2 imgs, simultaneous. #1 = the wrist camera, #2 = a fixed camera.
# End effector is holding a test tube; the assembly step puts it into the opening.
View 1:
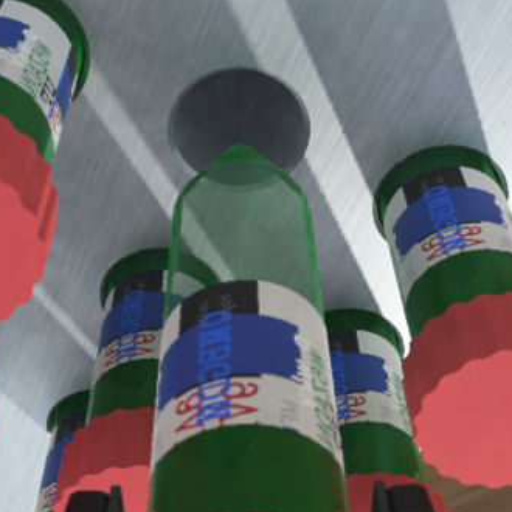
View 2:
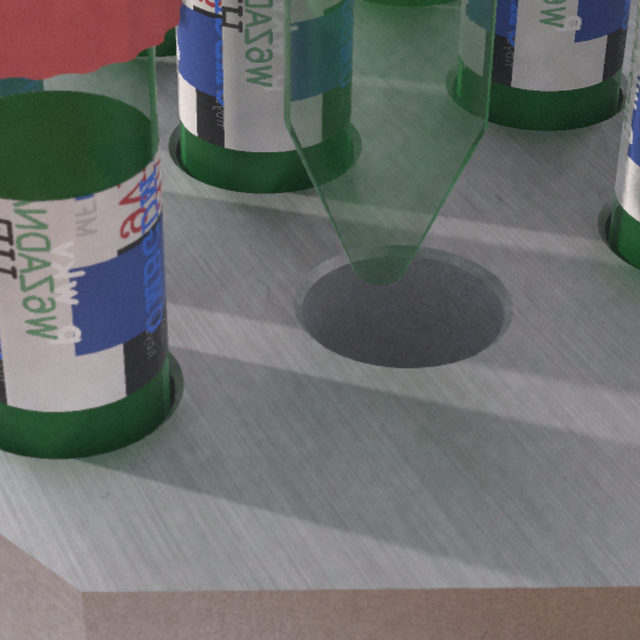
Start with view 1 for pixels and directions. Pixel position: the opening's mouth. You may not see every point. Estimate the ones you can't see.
[239, 132]
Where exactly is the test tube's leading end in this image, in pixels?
[240, 158]
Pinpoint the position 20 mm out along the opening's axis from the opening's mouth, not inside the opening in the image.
[240, 185]
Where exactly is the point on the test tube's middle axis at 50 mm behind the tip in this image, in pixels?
[243, 319]
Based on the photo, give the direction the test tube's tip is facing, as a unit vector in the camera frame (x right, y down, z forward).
[0.00, -0.60, 0.80]
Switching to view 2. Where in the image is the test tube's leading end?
[379, 272]
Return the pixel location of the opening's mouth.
[403, 303]
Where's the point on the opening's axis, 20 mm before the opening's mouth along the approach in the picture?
[409, 168]
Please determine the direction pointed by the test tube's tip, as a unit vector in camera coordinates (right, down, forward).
[0.00, 0.78, 0.63]
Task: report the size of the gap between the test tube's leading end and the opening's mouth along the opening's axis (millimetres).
3.2 mm
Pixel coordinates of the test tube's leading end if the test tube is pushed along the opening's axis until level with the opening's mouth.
[378, 292]
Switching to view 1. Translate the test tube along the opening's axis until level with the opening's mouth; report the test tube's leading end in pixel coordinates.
[240, 149]
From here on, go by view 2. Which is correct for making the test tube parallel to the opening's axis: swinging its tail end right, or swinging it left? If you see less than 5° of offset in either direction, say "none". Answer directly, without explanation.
none
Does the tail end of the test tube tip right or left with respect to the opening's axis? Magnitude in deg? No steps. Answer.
0°
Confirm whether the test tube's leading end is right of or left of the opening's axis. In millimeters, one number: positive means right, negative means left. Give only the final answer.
-3.2
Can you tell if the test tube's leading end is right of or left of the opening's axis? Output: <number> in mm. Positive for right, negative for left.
-3.2
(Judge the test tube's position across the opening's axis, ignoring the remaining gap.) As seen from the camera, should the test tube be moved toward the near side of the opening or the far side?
near
